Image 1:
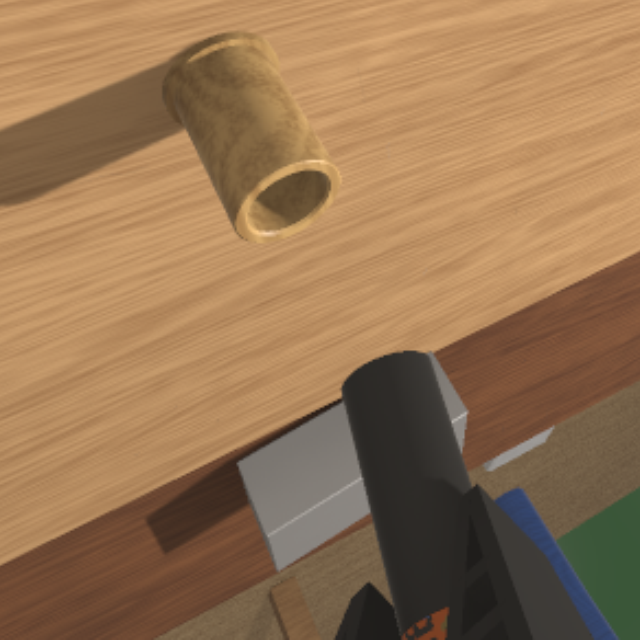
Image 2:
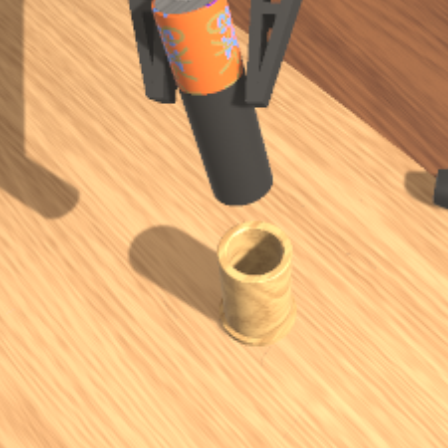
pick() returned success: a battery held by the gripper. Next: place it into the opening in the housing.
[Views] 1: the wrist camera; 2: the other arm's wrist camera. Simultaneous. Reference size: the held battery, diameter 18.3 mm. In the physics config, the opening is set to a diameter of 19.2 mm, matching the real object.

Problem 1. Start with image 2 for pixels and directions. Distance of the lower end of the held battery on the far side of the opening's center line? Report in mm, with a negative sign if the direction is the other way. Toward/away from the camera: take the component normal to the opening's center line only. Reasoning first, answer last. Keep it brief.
Image 2: tip at [242, 185], opening at [254, 250]
Image 1: tip at [386, 374], opening at [289, 203]
Let g be the gap along the axis, d the offset away from image 2's camera, and s the offset to the right in image 2
s ≈ -2.4 mm
In image 2 it looks 19.5 mm out along the axis: 0.56 g + 0.83 d + 0.01 s = 19.5
In image 1 it looks 38.0 mm out along the axis: 0.84 g - 0.46 d - 0.28 s = 38.0
Solving: g = 41.9 mm, d = -4.7 mm
Answer: -4.7
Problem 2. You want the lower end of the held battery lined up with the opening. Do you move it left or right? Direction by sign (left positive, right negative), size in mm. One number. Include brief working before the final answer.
Tip at [242, 185], opening at [254, 250]
Gap along the axis ≈ 41.7 mm
Pushed straight in, it lands at [248, 262]
Its miss has a component of 7.1 px left
Scale that way ≈ 2.95 px/mm
Offset = 7.1 / 2.95 = 2.4 mm
Answer: -2.4
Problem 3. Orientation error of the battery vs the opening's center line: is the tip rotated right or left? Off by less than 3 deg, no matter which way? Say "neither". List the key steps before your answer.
Tip at [242, 185]
50 mm back along its center line: [201, 45]
If it were straight, that would be at [234, 58]
The difference has a component of 33.0 px left
At about 4.0 px/mm, that's 33.0 / 4.0 = 8.2 mm
Its rear end leans asin(8.2 / 50) = 9° that way, so its tip points right
Answer: right
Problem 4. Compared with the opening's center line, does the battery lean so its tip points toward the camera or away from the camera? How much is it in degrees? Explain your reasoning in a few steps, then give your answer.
Tip at [242, 185]
50 mm back along its center line: [201, 45]
If it were straight, that would be at [234, 58]
The difference has a component of 19.3 px away from the camera
At about 2.6 px/mm, that's 19.3 / 2.6 = 7.4 mm
Its rear end leans asin(7.4 / 50) = 9° that way, so its tip points toward the camera
Answer: toward, 9 deg
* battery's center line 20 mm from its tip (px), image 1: [416, 482]
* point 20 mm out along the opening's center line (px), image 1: [329, 275]
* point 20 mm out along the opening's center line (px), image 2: [252, 215]
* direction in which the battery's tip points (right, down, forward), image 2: [0.19, 0.63, 0.75]
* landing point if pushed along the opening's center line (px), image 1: [297, 213]
